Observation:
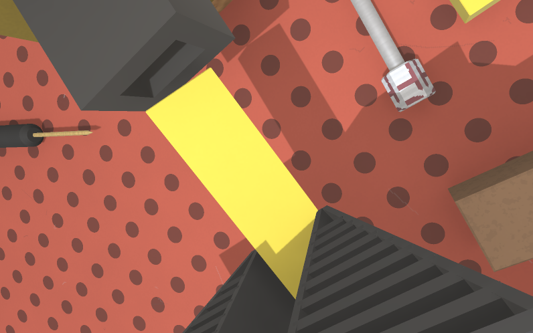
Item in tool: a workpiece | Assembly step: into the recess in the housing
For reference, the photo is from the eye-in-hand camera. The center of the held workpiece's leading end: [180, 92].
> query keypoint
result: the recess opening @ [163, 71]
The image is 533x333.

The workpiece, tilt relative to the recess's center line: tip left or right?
left
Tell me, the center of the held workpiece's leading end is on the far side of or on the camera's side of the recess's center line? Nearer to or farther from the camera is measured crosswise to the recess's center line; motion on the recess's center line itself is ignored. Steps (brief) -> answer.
Tip at [180, 92], recess at [163, 71]
Gap along the axis ≈ 3.7 mm
Pushed straight in, it lands at [172, 79]
Its miss has a component of 10.7 px away from the camera
Scale that way ≈ 2.16 px/mm
Offset = 10.7 / 2.16 = 5.0 mm
=> far side
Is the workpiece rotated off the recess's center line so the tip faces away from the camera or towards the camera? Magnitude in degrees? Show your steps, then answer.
If it were straight, the workpiece would be seen about 67° from end-on
It's seen about 78° from end-on
Its tail end leans 78 - 67 = 11° away from the camera, so its tip points towards the camera
=> 11 deg towards
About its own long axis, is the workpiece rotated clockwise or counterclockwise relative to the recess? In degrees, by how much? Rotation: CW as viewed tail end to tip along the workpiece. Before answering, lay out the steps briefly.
Across its tip, its midline runs from [149, 113] to [211, 71]
Matched to the recess, that would run from [157, 113] to [206, 69]
So it's rolled about 28° clockwise
=> 28 deg clockwise
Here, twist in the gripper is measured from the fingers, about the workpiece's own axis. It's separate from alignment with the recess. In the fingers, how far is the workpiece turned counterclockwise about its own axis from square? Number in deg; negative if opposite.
-28
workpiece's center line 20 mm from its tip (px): [234, 161]
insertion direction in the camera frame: [-0.55, -0.83, 0.06]
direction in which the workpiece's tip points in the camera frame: [-0.59, -0.80, -0.14]
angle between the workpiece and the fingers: 73 deg
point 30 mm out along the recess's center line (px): [238, 188]
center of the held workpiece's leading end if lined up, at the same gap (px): [172, 85]
